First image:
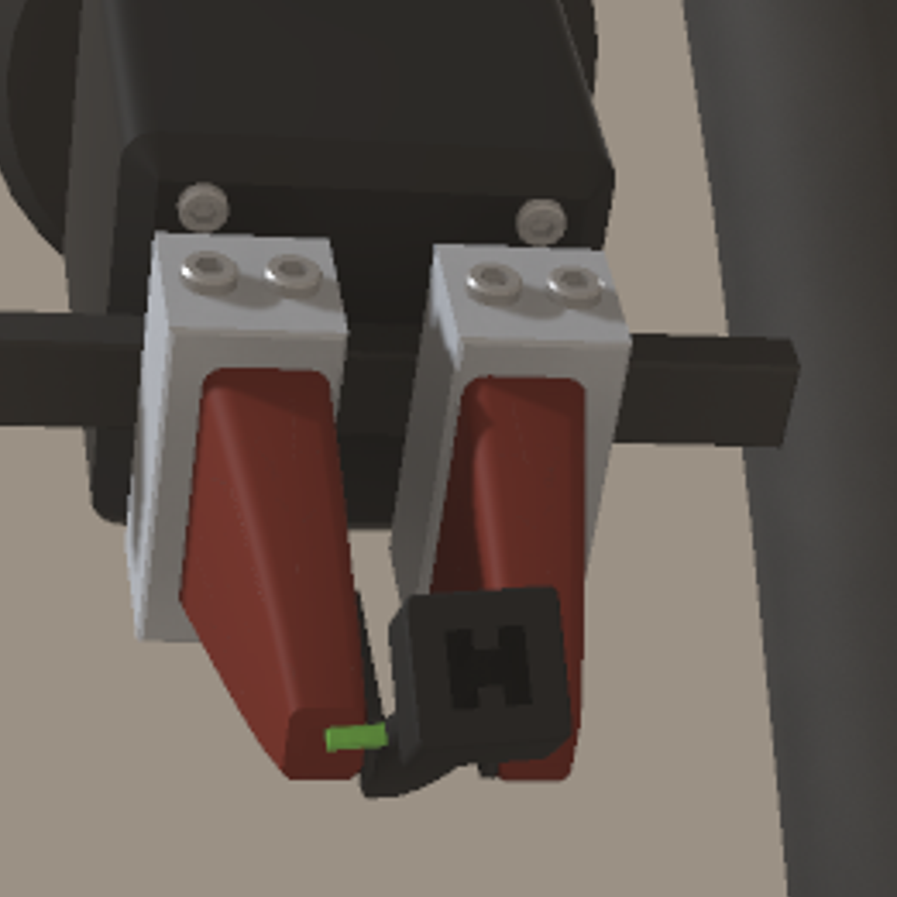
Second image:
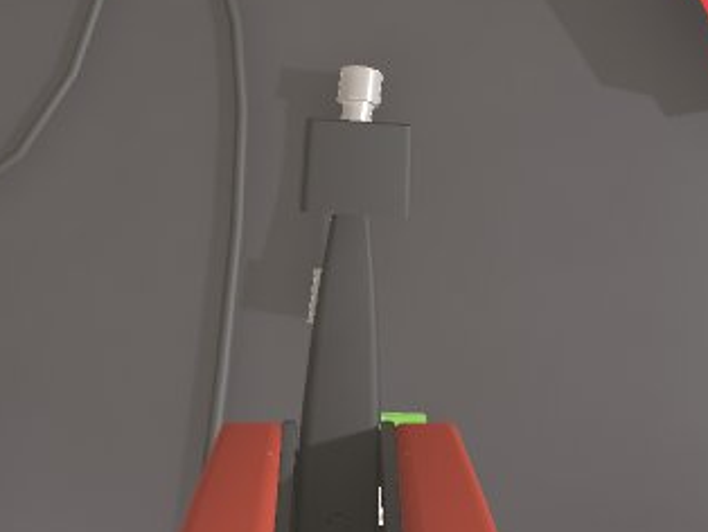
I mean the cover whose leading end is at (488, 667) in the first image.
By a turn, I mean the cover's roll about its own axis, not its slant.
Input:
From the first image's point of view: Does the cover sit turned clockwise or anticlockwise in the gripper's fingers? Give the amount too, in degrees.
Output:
Anticlockwise, 5 deg

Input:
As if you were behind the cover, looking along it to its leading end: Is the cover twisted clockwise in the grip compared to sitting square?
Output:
Yes

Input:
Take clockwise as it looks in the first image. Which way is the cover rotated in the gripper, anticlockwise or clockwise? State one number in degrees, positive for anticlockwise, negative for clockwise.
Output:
5
